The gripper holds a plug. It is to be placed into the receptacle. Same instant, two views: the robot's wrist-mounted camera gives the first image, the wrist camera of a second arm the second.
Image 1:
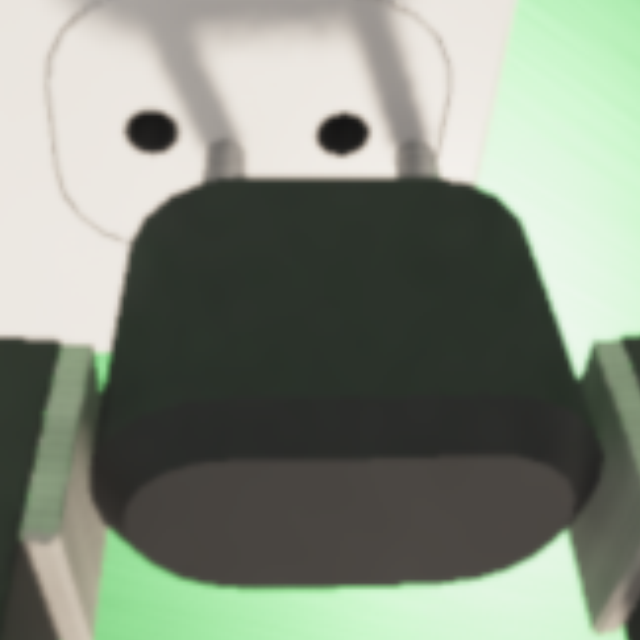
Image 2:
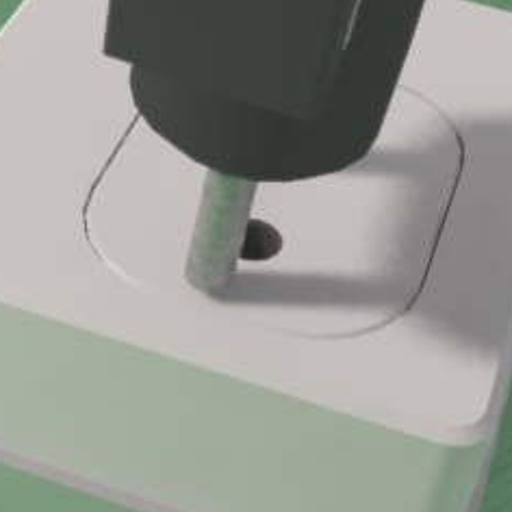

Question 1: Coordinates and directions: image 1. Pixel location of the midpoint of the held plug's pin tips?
(320, 155)

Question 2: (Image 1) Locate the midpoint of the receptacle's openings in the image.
(247, 133)

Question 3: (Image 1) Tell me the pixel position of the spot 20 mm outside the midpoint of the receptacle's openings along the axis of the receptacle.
(251, 276)

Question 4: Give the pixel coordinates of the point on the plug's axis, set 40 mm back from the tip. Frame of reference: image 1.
(349, 482)

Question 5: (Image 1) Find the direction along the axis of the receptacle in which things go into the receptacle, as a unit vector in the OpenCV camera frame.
[-0.02, -0.61, 0.79]

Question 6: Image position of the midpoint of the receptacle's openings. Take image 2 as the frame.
(281, 177)

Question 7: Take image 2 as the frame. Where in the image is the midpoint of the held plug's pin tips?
(237, 213)

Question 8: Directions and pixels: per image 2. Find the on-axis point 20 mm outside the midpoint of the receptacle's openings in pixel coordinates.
(311, 3)

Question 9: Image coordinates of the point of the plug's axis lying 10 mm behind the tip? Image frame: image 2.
(258, 129)

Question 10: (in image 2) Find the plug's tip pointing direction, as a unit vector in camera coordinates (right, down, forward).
[-0.16, 0.74, 0.65]

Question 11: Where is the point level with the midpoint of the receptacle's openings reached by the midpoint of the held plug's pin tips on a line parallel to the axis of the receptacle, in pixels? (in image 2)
(236, 218)

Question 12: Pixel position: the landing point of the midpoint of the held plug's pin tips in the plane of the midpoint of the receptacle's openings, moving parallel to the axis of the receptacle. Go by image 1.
(320, 151)

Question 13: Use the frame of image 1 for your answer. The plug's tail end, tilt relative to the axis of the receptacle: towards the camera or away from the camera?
towards

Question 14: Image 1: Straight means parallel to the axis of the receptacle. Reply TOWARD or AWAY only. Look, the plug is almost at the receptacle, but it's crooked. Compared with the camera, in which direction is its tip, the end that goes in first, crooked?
AWAY

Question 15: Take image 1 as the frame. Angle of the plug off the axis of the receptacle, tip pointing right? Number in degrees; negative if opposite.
1.3

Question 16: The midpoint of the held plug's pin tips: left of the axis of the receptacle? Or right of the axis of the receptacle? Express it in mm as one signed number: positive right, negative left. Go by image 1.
7.1

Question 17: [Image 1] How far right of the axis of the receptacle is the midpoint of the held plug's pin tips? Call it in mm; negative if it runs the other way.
7.1

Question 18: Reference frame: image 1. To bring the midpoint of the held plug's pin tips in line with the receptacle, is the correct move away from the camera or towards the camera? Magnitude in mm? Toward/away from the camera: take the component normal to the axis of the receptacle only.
towards, 3.0 mm

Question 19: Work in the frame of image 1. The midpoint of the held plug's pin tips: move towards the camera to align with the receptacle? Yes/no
yes

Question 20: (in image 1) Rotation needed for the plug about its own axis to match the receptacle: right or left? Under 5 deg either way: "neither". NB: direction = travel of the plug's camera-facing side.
neither
